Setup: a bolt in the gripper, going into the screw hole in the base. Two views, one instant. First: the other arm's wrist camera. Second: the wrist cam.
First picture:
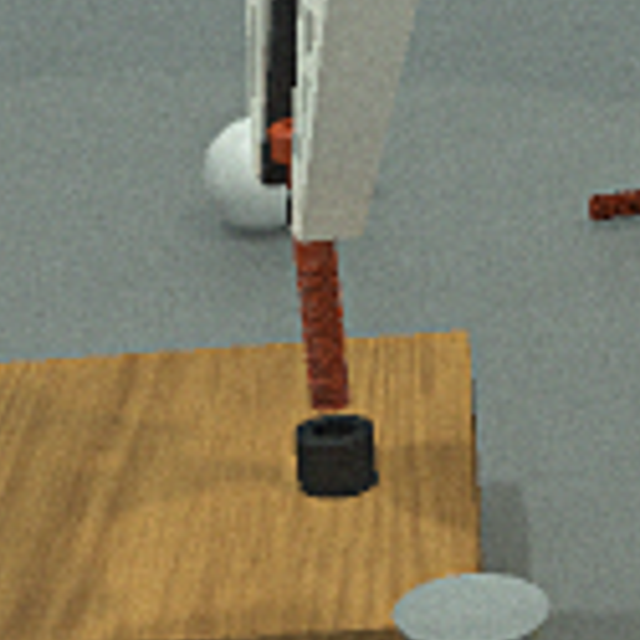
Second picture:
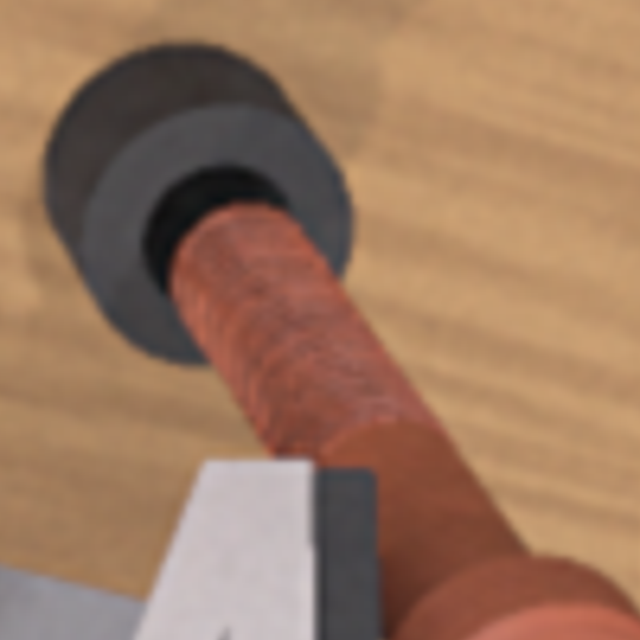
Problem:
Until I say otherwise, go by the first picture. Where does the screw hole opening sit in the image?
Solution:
[333, 429]
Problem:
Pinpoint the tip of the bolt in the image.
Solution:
[330, 404]
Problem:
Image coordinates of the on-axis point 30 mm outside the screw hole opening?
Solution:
[313, 229]
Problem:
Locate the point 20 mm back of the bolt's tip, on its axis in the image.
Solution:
[317, 271]
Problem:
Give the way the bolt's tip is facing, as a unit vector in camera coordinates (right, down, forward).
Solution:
[0.08, 0.91, 0.40]
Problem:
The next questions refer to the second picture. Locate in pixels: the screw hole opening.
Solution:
[219, 238]
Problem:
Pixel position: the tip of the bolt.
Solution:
[243, 273]
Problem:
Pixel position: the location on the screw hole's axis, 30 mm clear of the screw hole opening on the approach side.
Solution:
[422, 545]
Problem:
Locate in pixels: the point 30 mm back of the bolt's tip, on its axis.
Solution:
[455, 594]
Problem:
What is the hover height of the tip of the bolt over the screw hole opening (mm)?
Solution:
3.9 mm
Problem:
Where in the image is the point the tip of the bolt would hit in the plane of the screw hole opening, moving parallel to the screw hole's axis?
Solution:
[220, 239]
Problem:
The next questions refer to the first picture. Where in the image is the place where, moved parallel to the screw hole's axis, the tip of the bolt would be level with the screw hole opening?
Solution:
[333, 429]
